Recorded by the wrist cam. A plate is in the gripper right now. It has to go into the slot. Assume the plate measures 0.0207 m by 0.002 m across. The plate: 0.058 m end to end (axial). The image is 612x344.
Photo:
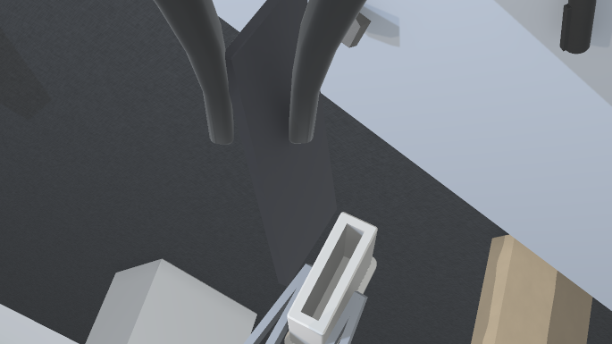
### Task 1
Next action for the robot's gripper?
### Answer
Swing the plate's tail end 6.2° to the right and 16.3° nearer to the camera, pivoting on its leading end. Move the plate 5.1 mm to the right. Then push it straight in.
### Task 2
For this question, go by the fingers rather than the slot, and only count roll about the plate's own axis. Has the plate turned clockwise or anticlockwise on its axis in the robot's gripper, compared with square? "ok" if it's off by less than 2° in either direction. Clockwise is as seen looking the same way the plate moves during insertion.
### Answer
Clockwise
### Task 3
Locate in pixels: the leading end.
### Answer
(308, 245)
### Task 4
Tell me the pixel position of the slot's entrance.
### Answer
(333, 271)
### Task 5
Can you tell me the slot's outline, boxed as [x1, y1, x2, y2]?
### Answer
[300, 223, 364, 320]
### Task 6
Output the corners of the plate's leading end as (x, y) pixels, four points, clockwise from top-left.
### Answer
(328, 206), (337, 209), (287, 287), (278, 283)
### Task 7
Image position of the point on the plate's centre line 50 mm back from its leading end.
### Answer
(271, 54)
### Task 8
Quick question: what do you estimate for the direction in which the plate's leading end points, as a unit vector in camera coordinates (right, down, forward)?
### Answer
[0.21, 0.63, 0.75]
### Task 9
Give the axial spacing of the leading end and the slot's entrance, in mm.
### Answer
18.8 mm
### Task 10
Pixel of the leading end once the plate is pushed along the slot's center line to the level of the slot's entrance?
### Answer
(309, 273)
